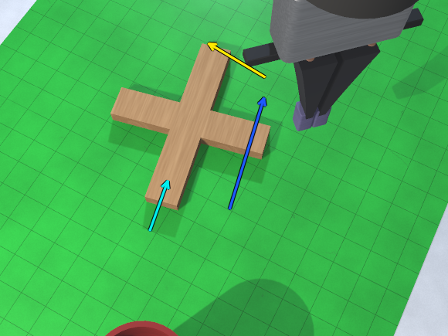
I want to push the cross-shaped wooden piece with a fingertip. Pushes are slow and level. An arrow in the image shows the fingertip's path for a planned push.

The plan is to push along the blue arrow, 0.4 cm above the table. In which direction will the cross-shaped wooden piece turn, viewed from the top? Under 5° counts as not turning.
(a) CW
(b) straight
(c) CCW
c
